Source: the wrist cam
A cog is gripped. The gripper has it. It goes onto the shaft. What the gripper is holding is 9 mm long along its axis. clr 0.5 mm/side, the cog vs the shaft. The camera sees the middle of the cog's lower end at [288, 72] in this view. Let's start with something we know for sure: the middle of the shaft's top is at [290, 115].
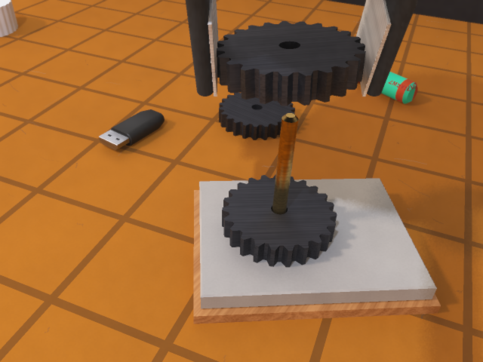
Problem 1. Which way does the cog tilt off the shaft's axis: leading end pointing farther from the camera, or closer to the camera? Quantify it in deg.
0°
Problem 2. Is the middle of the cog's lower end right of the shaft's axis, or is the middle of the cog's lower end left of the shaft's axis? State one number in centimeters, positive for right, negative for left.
-0.2
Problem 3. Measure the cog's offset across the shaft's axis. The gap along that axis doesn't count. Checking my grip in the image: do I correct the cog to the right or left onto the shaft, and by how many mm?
Right, 2 mm
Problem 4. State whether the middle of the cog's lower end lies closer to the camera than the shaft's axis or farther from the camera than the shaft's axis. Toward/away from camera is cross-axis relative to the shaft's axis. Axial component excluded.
closer
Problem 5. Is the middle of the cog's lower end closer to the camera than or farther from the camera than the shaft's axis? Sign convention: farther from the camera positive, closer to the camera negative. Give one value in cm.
-0.2
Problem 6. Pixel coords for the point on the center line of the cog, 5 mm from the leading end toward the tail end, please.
[289, 57]
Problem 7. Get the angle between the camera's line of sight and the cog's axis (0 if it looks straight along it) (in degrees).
66
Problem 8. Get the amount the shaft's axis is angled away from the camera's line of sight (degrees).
61
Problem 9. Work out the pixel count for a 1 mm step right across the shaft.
2.9
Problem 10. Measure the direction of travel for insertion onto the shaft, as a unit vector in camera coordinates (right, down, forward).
[-0.04, 0.79, 0.61]
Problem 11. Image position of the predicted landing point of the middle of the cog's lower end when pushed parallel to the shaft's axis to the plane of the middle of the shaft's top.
[283, 117]
